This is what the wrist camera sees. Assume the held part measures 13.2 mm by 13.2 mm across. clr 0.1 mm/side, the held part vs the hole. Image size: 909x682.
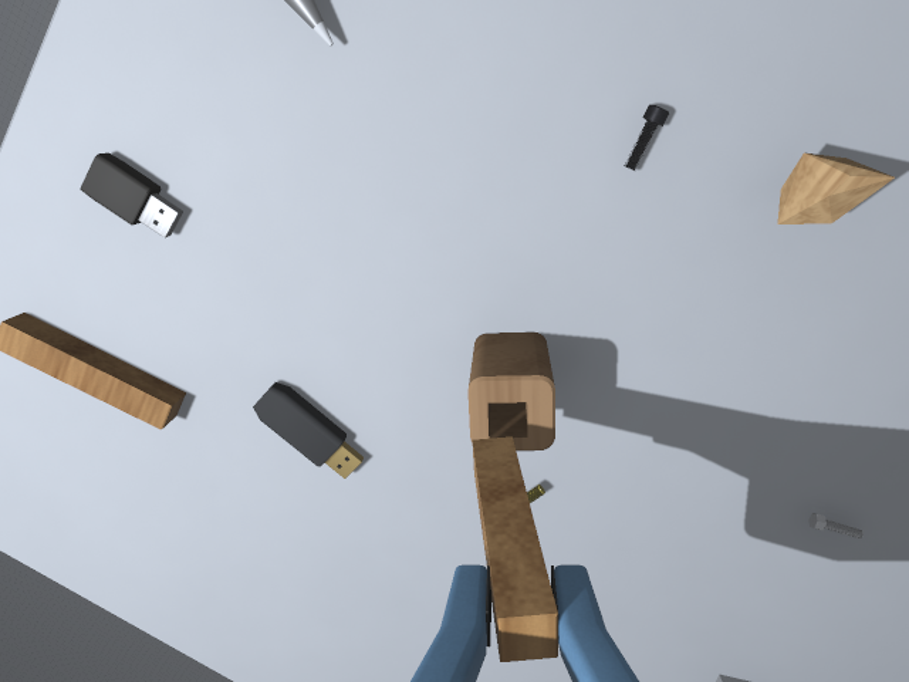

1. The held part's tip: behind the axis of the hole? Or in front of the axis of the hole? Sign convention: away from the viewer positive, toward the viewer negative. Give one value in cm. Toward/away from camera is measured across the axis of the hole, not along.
0.7
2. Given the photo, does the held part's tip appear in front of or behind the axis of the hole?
behind
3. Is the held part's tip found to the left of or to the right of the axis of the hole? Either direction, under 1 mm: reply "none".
left
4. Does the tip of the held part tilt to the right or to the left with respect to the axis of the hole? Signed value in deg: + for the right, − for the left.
-7
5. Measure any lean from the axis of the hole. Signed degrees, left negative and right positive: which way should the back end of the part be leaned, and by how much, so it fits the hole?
-7°
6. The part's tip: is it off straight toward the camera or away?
Toward, by 3°.
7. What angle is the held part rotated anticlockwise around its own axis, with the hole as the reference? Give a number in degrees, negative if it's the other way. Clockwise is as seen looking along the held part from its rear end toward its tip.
0
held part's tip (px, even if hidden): [492, 454]
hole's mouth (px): [507, 420]
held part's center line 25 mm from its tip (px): [501, 501]
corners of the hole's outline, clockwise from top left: [487, 402], [527, 402], [527, 437], [489, 438]
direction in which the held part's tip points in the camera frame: [-0.05, -0.38, 0.92]
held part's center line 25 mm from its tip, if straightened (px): [491, 497]
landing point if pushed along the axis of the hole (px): [493, 438]
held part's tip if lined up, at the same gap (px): [508, 435]
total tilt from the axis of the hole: 8 degrees
